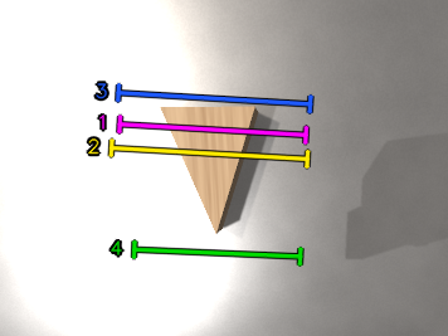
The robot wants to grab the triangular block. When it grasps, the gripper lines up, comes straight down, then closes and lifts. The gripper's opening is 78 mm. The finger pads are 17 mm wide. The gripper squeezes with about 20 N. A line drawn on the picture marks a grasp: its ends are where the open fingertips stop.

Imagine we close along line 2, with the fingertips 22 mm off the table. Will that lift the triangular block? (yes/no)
no
